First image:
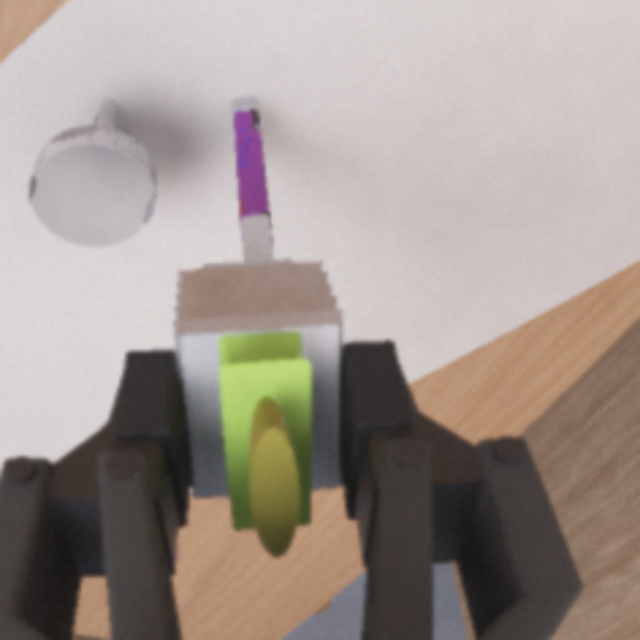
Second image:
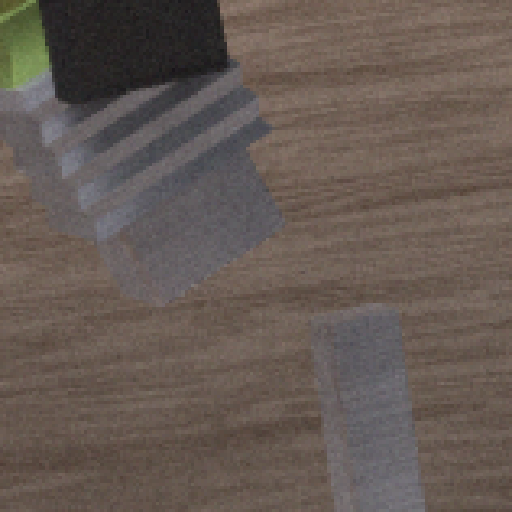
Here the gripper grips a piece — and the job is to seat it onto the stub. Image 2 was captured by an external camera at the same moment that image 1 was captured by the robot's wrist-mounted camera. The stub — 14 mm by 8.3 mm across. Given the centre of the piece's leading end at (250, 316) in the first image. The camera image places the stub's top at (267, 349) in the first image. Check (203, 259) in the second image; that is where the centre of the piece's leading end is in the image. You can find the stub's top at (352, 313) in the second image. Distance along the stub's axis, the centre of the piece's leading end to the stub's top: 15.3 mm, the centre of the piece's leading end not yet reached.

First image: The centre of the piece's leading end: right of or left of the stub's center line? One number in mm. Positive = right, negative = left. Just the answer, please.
-3.2
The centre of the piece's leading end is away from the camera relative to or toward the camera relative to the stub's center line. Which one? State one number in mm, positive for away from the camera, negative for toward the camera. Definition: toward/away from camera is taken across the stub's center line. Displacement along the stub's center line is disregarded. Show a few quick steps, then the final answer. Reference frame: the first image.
The first image: leading end at (250, 316), stub at (267, 349)
The second image: leading end at (203, 259), stub at (352, 313)
Let g be the gap along the axis, d the offset away from the first image's camera, and s the offset to the right in the first image
s ≈ -3.2 mm
In the first image it looks -7.4 mm out along the axis: 0.73 g + 0.68 d + 0.01 s = -7.4
In the second image it looks -23.0 mm across the axis (right is positive): 0.9 d - 0.44 s = -23.0
Solving: g = 15.2 mm, d = -27.1 mm
Answer: -27.1
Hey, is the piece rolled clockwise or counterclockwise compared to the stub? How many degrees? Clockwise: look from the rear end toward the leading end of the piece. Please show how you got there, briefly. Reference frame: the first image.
Across its leading end, its midline runs from (204, 319) to (296, 313)
Matched to the stub, that would run from (204, 323) to (296, 310)
So it's rolled about 4° clockwise
Answer: Clockwise, 4°
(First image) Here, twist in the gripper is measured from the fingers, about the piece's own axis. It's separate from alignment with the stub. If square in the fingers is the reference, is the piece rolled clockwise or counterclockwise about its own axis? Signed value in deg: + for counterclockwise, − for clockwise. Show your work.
Across its leading end, its midline runs from (204, 319) to (296, 313)
Square in the fingers, that would run from (204, 319) to (296, 313)
So it's rolled about 0°
Answer: 0
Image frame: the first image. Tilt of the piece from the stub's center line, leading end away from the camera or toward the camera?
Away
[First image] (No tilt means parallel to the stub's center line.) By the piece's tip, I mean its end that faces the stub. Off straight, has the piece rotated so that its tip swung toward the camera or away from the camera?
Away from the camera
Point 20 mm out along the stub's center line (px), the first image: (272, 410)
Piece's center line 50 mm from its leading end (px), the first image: (267, 441)
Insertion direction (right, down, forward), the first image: [-0.06, -0.73, 0.68]
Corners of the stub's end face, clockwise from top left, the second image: (305, 318), (375, 302), (400, 308), (328, 325)
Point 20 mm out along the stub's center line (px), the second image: (336, 199)
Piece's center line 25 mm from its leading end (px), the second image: (131, 131)
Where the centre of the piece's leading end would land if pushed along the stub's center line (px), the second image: (216, 349)
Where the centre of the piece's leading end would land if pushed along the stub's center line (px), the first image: (247, 270)
